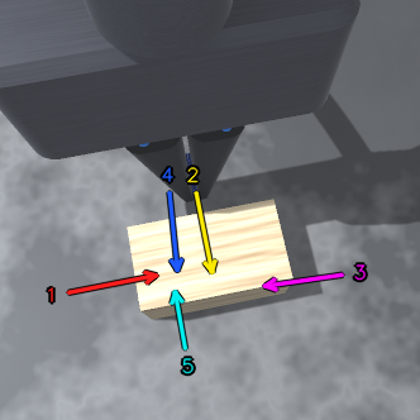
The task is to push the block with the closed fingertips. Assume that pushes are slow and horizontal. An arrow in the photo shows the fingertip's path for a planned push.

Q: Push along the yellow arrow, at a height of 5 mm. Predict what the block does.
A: It slides along with almost no turn.

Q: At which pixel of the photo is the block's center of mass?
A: (210, 261)

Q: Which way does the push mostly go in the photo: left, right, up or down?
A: down

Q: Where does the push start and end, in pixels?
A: From (196, 192) to (212, 271)
